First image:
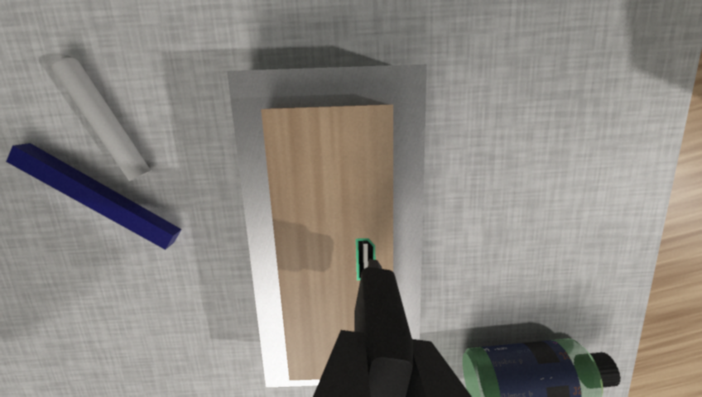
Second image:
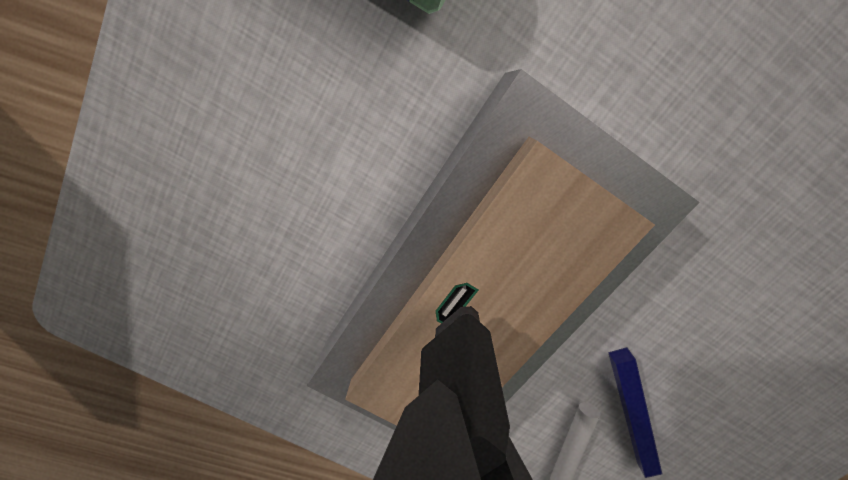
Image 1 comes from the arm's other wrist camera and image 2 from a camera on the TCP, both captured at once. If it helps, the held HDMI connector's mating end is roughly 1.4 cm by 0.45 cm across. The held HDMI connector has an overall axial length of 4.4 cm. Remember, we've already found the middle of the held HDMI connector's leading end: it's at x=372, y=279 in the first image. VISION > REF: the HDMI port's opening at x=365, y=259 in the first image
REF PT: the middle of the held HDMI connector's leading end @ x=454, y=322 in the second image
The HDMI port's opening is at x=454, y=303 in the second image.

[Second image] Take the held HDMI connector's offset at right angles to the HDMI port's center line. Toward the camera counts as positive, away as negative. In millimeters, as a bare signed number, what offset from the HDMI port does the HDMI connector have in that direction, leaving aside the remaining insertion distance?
2

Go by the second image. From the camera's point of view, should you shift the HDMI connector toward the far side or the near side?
The far side

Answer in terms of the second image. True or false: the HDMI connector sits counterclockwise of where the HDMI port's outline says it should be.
False.

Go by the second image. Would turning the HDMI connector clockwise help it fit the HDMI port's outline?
No.

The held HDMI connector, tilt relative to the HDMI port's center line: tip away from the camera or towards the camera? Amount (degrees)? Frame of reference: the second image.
towards, 1°
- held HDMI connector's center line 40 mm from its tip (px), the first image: x=384, y=373
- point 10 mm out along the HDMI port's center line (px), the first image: x=367, y=273
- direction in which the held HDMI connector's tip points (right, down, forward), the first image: [0.00, -0.26, 0.96]
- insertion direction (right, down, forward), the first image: [-0.01, -0.27, 0.96]
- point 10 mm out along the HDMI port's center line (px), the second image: x=455, y=321
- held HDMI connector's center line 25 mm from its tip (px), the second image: x=458, y=387
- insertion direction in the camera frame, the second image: [0.04, -0.38, 0.92]
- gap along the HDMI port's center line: 12 mm
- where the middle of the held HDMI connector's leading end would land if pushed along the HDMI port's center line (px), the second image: x=452, y=299
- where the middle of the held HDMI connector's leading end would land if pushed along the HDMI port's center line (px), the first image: x=369, y=261
